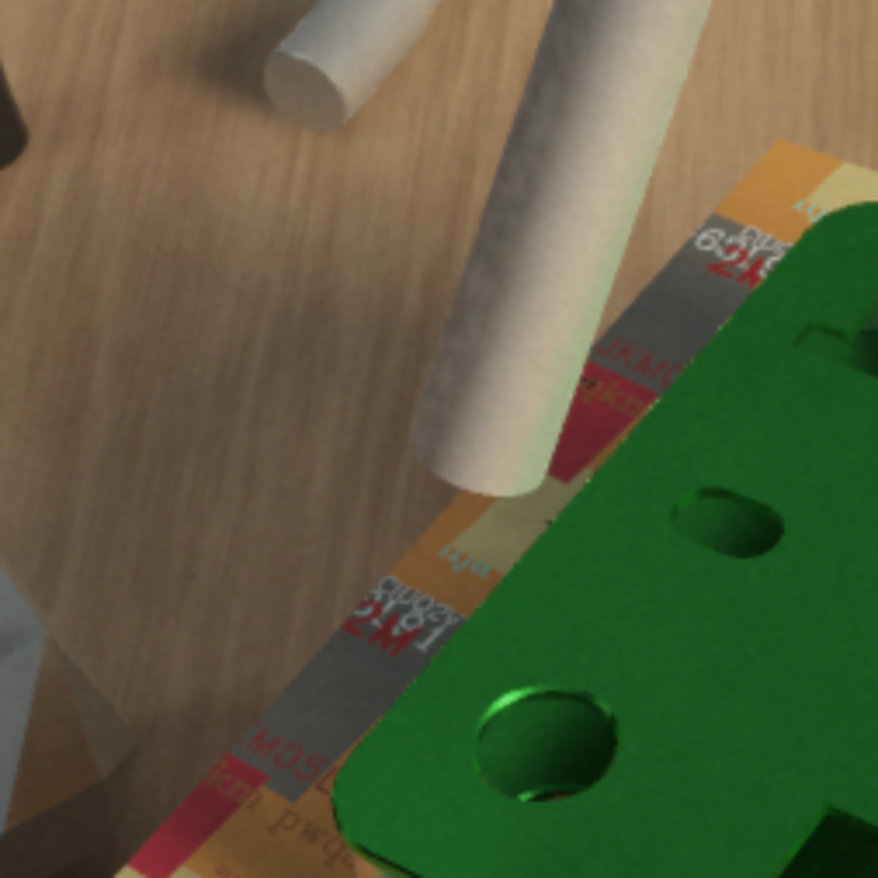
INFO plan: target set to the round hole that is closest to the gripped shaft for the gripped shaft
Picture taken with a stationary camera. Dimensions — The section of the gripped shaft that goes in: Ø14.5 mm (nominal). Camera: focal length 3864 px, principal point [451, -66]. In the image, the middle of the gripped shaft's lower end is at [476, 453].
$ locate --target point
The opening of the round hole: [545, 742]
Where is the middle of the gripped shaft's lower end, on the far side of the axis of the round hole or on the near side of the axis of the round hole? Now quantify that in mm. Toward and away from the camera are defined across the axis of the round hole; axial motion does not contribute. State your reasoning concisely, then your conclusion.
Lower end at [476, 453], round hole at [545, 742]
Gap along the axis ≈ 40.7 mm
Pushed straight in, it lands at [521, 722]
Its miss has a component of 23.1 px to the far side
Scale that way ≈ 7.09 px/mm
Offset = 23.1 / 7.09 = 3.3 mm
=> 3.3 mm to the far side
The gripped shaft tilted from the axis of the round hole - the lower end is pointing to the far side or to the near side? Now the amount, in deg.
10 deg to the near side
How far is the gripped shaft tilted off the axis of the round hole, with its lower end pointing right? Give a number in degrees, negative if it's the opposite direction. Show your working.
Lower end at [476, 453]
30 mm back along its center line: [562, 204]
If it were straight, that would be at [440, 232]
The difference has a component of 125.7 px right
At about 10.23 px/mm, that's 125.7 / 10.23 = 12.3 mm
Its top leans asin(12.3 / 30) = 24° that way, so its lower end points left
=> -24
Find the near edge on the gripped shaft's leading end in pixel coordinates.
[488, 494]
